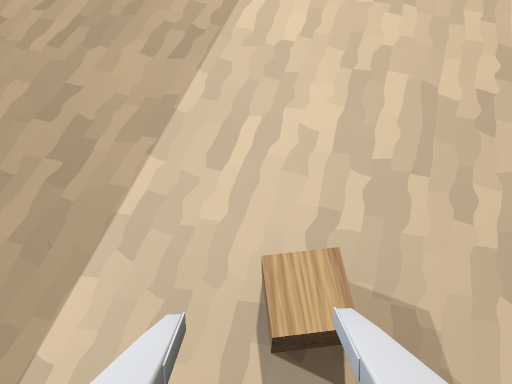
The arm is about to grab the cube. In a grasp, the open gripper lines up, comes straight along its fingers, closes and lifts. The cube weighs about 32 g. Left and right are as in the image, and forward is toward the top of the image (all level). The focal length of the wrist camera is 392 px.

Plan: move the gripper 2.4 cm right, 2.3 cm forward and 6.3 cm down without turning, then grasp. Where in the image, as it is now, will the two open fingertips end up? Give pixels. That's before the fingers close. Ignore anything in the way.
[259, 305] and [357, 302]

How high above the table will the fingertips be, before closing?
2.0 cm

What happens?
It's held firmly, and lifts cleanly.

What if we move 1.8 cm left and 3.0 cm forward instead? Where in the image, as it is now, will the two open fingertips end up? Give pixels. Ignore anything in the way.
[143, 237] and [274, 232]

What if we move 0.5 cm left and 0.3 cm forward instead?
[172, 310] and [318, 305]

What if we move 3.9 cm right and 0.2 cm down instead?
[306, 322] and [453, 317]

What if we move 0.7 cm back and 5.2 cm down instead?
[204, 368] and [317, 364]
